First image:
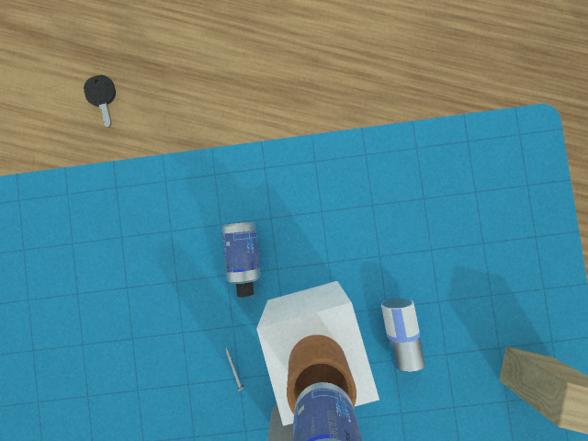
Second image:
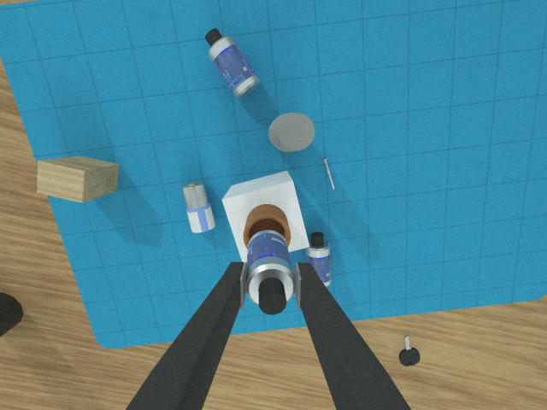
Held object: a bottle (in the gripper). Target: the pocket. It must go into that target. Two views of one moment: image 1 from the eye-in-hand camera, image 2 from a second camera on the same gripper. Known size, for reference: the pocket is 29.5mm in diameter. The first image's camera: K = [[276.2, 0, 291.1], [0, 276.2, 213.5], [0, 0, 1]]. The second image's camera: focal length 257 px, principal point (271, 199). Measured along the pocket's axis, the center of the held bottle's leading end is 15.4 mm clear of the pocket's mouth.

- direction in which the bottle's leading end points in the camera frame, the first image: [0.06, 0.08, 0.99]
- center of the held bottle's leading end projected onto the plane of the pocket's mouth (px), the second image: (267, 238)
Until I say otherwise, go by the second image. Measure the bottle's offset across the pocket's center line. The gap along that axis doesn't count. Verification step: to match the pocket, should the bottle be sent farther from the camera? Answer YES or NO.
NO
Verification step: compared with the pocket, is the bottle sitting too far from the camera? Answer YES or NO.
YES
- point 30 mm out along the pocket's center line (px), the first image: (327, 437)
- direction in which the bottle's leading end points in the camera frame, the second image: [-0.06, -0.29, 0.96]
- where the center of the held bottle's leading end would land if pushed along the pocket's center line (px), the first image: (321, 391)
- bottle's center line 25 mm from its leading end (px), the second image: (269, 265)
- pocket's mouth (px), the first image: (321, 393)
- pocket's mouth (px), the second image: (267, 237)
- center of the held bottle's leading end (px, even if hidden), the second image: (267, 246)
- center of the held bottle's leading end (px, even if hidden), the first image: (323, 410)
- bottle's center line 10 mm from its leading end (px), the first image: (325, 425)
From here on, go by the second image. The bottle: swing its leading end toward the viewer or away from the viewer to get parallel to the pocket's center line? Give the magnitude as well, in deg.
away, 3 degrees
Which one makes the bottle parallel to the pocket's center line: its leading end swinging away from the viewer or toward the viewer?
away
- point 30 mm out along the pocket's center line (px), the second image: (267, 254)
